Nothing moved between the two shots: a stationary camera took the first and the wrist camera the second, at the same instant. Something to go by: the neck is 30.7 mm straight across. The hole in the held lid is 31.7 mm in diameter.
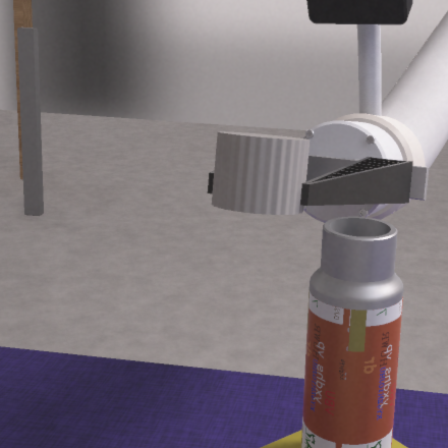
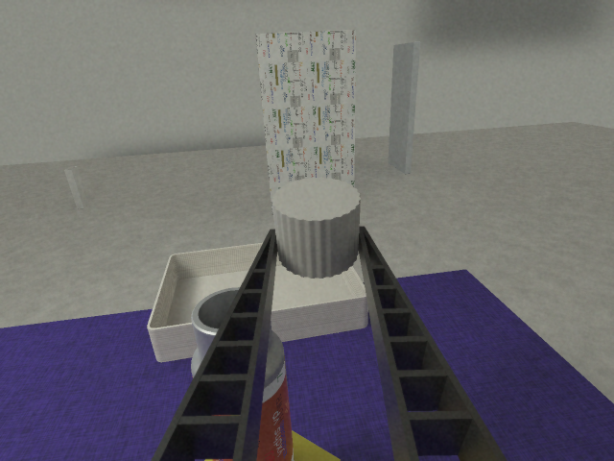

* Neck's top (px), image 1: (360, 227)
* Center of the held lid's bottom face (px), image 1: (257, 207)
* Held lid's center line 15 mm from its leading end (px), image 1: (260, 169)
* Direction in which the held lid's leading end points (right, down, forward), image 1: [-0.09, 0.99, 0.06]
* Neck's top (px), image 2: (230, 308)
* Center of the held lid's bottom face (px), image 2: (317, 251)
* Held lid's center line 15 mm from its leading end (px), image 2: (316, 223)
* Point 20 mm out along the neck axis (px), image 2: (223, 264)
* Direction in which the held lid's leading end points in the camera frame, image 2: [0.04, 0.82, 0.56]
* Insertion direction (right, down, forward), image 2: [0.05, 0.91, 0.42]
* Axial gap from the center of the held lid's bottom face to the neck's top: 10 mm
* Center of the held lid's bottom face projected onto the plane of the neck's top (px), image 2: (318, 271)
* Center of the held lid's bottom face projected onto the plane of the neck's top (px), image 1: (256, 233)
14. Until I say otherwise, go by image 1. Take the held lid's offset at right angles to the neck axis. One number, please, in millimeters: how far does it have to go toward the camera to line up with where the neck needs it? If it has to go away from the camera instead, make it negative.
-15 mm
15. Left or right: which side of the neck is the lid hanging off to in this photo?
left
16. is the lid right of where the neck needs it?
no
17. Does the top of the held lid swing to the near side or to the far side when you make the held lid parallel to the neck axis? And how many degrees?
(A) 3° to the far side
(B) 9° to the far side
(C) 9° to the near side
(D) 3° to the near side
C
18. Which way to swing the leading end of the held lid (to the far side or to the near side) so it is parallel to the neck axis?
Far side
